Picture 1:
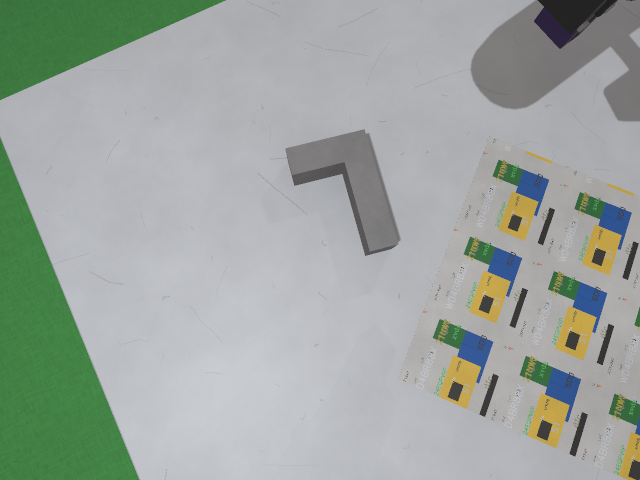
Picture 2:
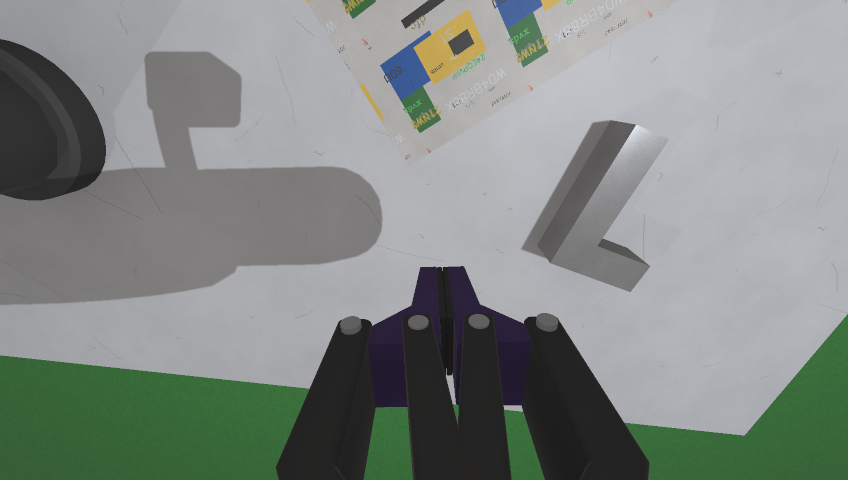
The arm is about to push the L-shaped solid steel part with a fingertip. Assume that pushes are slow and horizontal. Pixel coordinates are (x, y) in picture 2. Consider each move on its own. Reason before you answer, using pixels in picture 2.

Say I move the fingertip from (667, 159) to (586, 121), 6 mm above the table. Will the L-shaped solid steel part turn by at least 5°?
Center of mass: (597, 219)
Looking along the push, its line passes 49 mm right of the center of mass.
Pushing on the right turns it counterclockwise.
Answer: Yes

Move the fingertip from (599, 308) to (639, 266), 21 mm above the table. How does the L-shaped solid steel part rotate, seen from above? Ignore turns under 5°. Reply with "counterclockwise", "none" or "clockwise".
Center of mass: (597, 219)
Looking along the push, its line passes 43 mm right of the center of mass.
Pushing on the right turns it counterclockwise.
Answer: counterclockwise
